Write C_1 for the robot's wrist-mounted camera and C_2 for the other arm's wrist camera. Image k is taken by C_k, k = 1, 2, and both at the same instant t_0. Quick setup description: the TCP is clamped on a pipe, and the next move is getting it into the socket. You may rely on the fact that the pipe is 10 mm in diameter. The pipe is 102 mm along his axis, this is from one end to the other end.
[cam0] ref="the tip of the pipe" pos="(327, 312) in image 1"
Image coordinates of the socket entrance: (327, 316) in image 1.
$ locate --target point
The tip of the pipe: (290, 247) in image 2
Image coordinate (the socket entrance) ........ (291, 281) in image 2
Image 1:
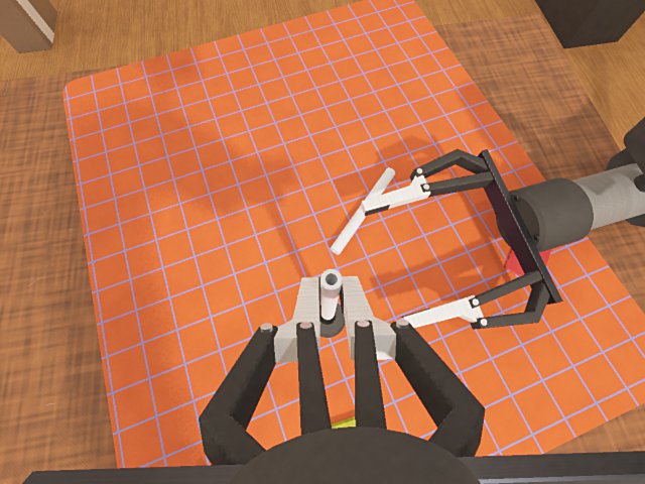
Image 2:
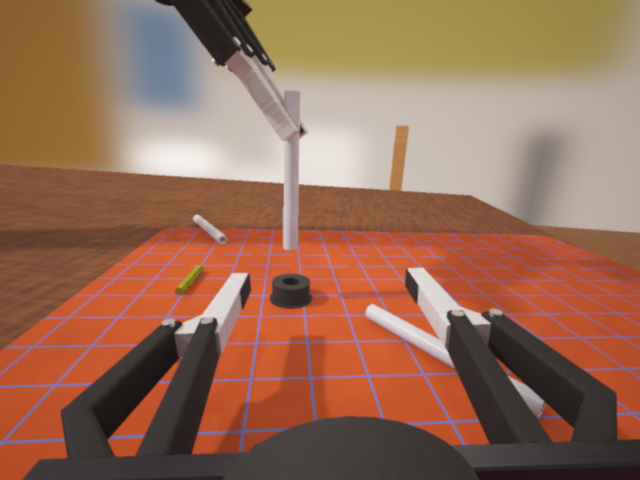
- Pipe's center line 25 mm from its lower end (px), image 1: (328, 307)
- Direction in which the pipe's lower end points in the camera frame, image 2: [-0.04, 0.96, 0.29]
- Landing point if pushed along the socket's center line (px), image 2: (289, 280)
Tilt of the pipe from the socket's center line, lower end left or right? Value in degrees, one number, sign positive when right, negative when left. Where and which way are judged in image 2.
+1
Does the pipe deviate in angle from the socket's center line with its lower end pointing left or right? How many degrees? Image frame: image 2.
1 degree right
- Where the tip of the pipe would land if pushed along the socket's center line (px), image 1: (327, 317)
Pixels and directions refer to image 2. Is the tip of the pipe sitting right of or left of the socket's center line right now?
Left
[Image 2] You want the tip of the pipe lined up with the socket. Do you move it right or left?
Right
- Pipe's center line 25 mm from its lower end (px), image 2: (290, 213)
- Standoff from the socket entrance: 26 mm
